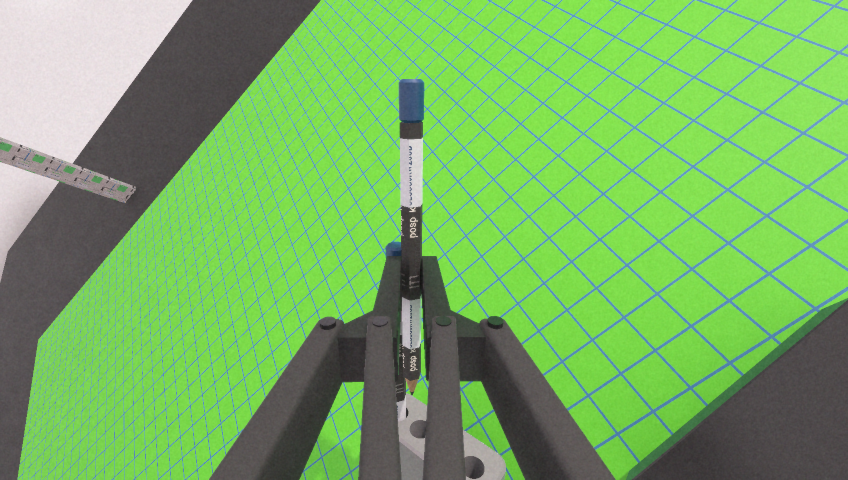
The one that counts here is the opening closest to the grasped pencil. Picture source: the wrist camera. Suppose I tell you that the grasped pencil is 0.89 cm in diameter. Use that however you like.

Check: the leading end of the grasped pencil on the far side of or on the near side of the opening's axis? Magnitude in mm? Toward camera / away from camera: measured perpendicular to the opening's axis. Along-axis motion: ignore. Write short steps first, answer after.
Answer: Leading end at [412, 394], opening at [420, 429]
Gap along the axis ≈ 21.6 mm
Pushed straight in, it lands at [411, 427]
Its miss has a component of 1.6 px to the far side
Scale that way ≈ 1.69 px/mm
Offset = 1.6 / 1.69 = 0.9 mm
=> 0.9 mm to the far side
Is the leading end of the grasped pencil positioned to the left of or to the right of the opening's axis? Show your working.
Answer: Leading end at [412, 394], opening at [420, 429]
Gap along the axis ≈ 21.6 mm
Pushed straight in, it lands at [411, 427]
Its miss has a component of 8.6 px left
Scale that way ≈ 1.97 px/mm
Offset = 8.6 / 1.97 = 4.4 mm
=> Left
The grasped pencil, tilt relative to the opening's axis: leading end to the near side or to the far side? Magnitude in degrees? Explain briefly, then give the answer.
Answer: Leading end at [412, 394]
50 mm back along its center line: [411, 306]
If it were straight, that would be at [412, 306]
The difference has a component of 0.0 px to the near side
At about 1.27 px/mm, that's 0.0 / 1.27 = 0.0 mm
Its back end leans asin(0.0 / 50) = 0° that way
=> 0 degrees
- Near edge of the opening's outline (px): [420, 438]
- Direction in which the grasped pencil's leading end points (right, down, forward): [0.00, 0.93, 0.37]
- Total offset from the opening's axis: 4.4 mm
